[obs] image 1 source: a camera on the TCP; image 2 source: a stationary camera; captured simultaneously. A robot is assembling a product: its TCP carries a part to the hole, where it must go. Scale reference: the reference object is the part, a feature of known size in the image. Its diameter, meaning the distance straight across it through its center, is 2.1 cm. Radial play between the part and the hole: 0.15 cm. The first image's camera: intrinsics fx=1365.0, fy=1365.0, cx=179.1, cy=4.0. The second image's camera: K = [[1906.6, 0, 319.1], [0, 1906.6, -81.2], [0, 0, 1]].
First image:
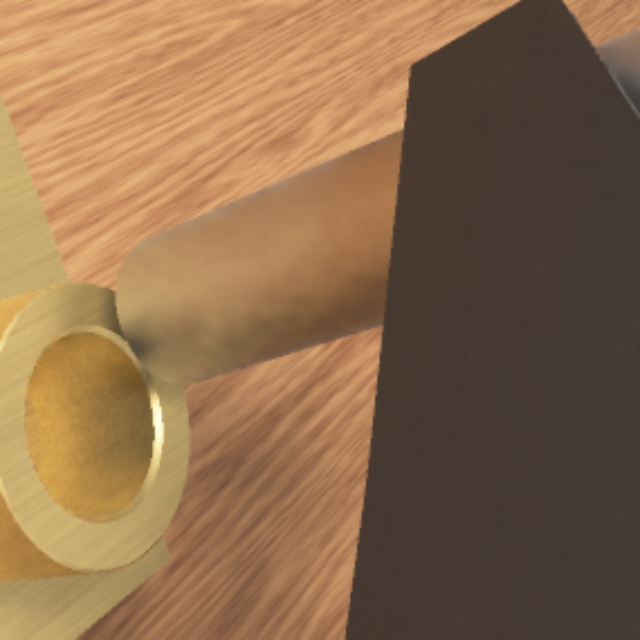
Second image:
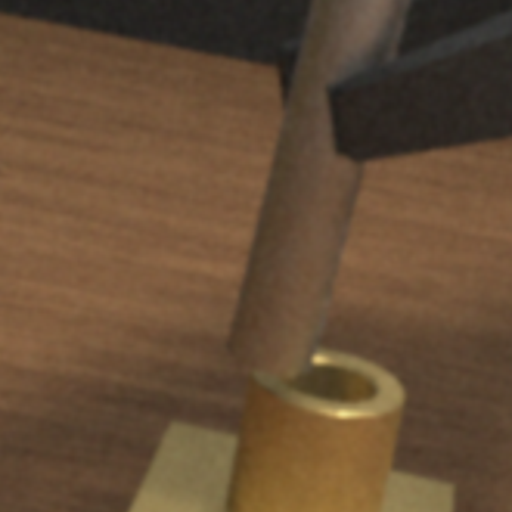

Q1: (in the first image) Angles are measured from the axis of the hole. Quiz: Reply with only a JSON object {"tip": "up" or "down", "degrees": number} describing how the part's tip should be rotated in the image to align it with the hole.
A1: {"tip": "up", "degrees": 4}
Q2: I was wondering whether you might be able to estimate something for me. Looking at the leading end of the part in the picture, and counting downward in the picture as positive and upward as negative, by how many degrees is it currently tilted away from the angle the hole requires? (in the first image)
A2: +4°
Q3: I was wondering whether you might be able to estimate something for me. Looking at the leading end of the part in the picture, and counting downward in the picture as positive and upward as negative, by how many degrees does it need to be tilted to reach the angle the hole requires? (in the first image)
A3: -4°
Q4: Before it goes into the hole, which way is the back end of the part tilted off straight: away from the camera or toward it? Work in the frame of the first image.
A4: The back end is tilted 5° toward the camera.
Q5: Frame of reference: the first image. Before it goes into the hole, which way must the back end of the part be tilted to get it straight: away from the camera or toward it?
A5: The back end must be tilted 5° away from the camera.
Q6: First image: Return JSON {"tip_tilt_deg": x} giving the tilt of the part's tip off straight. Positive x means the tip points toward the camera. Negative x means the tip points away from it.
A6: {"tip_tilt_deg": -5}
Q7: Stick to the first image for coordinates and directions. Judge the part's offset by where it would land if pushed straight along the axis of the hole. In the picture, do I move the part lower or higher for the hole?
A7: Move it lower in the picture.
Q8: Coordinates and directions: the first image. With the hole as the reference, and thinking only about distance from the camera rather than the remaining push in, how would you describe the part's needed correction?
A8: Closer to the camera
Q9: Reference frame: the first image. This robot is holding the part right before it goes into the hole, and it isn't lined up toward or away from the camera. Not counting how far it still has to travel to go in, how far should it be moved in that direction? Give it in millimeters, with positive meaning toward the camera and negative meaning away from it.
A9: +12 mm
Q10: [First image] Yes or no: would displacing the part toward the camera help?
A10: Yes
